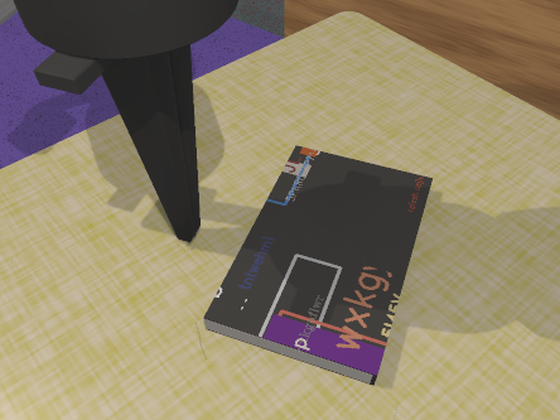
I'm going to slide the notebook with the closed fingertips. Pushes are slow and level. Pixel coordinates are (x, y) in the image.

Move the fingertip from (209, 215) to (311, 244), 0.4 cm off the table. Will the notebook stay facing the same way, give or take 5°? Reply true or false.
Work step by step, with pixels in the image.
In the image, it goes mostly right.
The center of mass is at (329, 247).
The push's line passes through the center of mass.
Pushing right, through the center of mass, slides it with almost no turn.
Answer: true
